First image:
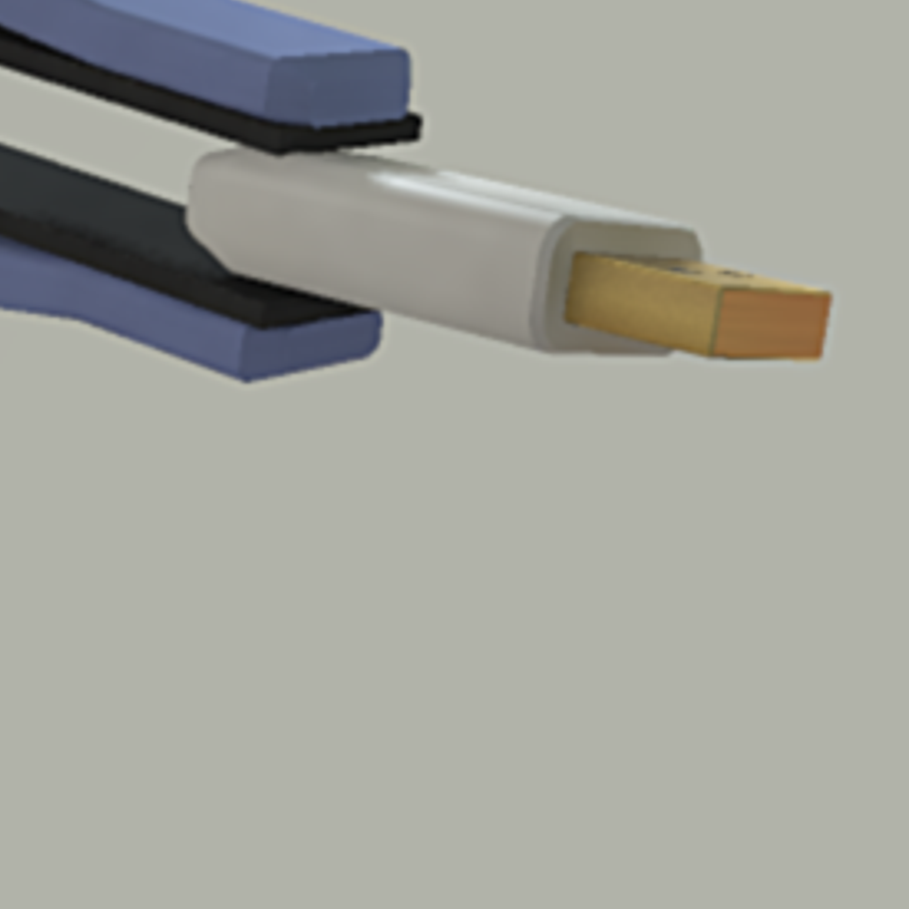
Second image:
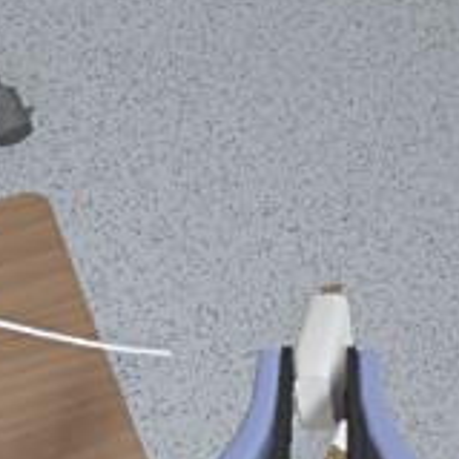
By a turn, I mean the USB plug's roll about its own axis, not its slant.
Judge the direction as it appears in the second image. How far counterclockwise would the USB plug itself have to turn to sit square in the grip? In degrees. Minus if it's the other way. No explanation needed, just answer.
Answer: -7

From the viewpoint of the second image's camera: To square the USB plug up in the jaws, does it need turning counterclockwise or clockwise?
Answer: Clockwise
